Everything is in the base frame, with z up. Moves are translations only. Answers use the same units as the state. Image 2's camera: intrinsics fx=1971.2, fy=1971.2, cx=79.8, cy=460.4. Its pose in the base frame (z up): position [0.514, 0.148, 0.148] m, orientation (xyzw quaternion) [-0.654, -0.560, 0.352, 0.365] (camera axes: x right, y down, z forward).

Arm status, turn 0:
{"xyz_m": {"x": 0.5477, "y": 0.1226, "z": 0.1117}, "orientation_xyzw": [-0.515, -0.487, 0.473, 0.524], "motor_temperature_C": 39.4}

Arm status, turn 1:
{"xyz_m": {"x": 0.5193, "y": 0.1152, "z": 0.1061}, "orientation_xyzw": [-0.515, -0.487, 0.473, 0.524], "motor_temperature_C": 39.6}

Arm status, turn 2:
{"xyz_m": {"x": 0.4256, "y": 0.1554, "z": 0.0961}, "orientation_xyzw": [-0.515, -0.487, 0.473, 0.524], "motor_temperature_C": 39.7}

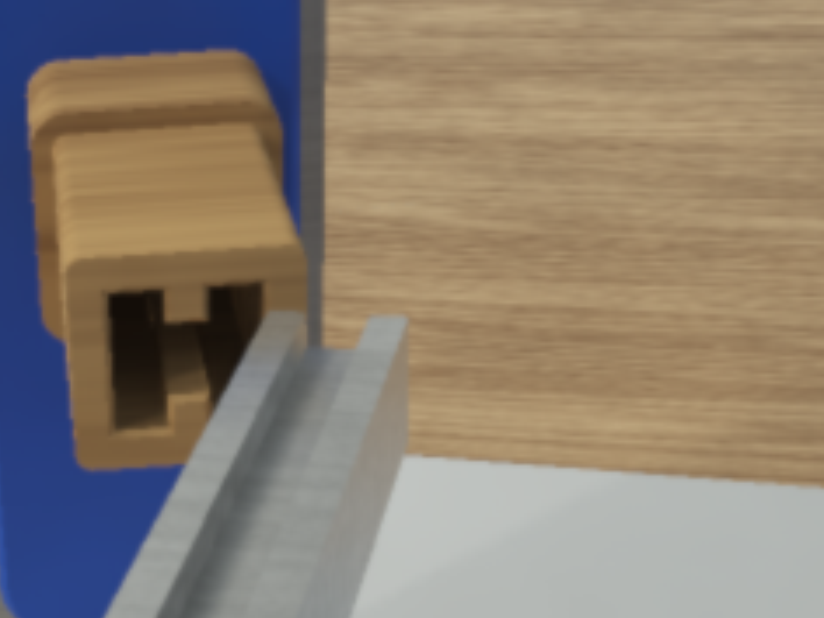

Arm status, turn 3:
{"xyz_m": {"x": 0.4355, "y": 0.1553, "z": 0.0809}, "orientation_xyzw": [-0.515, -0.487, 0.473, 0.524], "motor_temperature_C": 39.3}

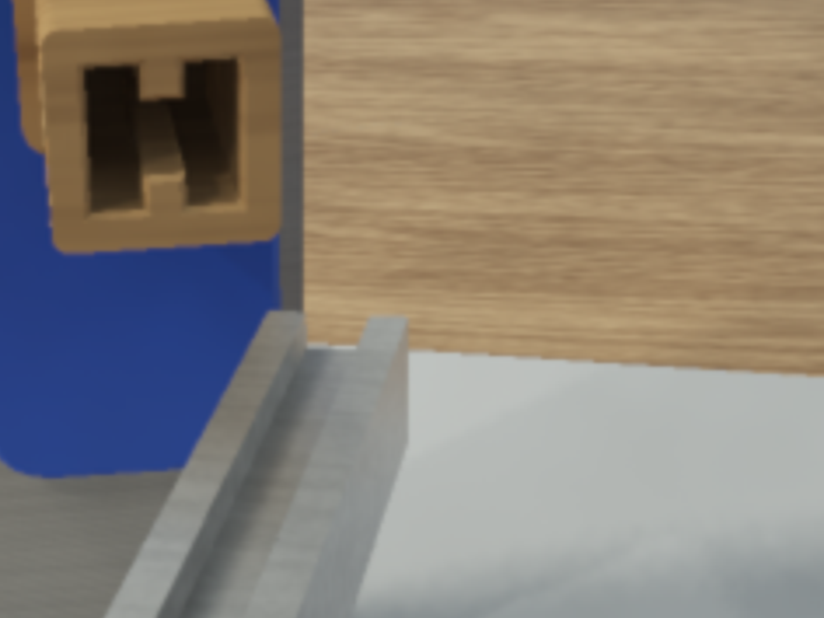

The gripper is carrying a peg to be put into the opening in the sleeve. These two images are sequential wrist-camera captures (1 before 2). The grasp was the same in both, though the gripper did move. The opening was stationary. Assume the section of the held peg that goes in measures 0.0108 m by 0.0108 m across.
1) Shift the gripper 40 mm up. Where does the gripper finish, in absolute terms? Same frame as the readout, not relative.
{"x": 0.4355, "y": 0.1553, "z": 0.1209}
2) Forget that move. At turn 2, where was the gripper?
{"x": 0.4256, "y": 0.1554, "z": 0.0961}
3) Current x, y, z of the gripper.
{"x": 0.4355, "y": 0.1553, "z": 0.0809}
